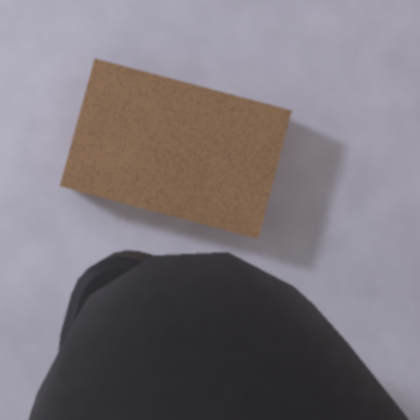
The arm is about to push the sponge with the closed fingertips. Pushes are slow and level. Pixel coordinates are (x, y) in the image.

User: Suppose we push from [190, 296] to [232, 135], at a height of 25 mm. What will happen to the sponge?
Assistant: It slides, and turns counterclockwise by about 40° (seen from above).
